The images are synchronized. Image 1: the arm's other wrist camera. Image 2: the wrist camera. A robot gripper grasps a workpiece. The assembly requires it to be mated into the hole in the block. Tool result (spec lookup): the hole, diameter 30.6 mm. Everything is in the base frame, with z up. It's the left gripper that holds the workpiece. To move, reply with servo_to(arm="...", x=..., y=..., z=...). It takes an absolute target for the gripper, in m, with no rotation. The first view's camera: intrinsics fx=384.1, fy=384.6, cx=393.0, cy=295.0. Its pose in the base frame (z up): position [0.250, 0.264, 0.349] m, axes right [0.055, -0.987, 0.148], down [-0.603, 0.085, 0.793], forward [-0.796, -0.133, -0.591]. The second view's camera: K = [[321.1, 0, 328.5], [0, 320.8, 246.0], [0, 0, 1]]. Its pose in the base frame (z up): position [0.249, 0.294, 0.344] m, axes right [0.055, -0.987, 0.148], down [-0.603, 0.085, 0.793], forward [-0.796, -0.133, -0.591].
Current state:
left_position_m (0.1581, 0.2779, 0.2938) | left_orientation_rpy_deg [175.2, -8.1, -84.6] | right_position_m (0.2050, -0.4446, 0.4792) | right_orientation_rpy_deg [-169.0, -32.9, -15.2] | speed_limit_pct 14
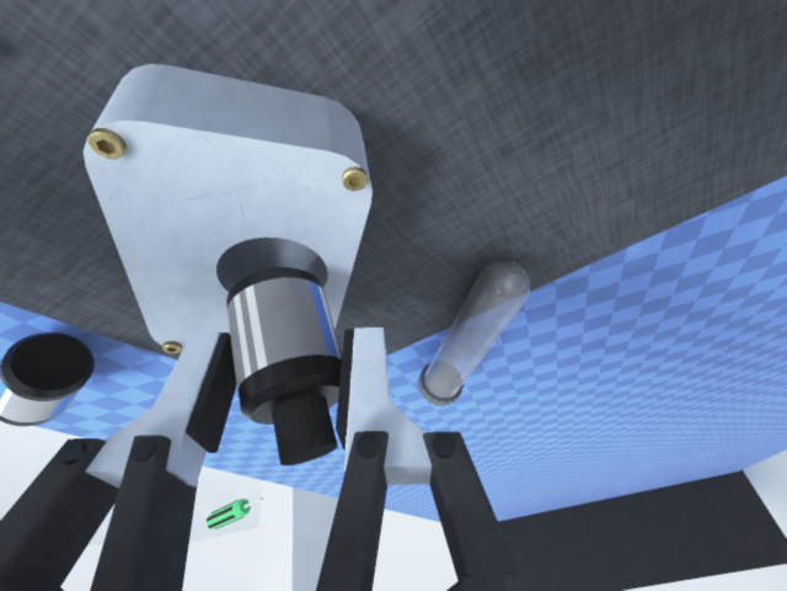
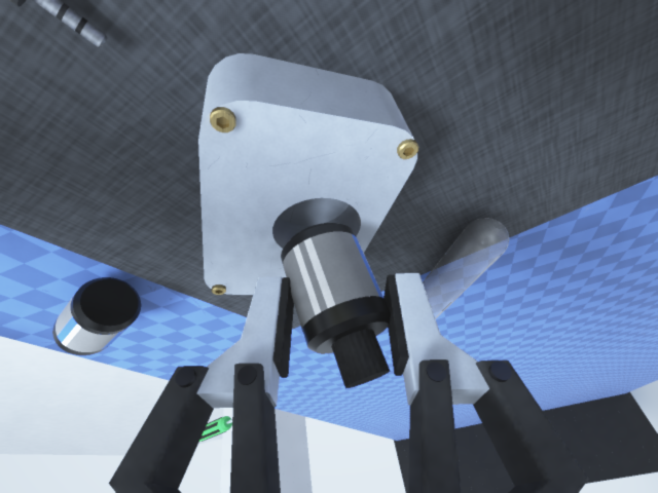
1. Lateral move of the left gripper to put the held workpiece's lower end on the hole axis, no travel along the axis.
servo_to(arm="left", x=0.1624, y=0.2775, z=0.2938)
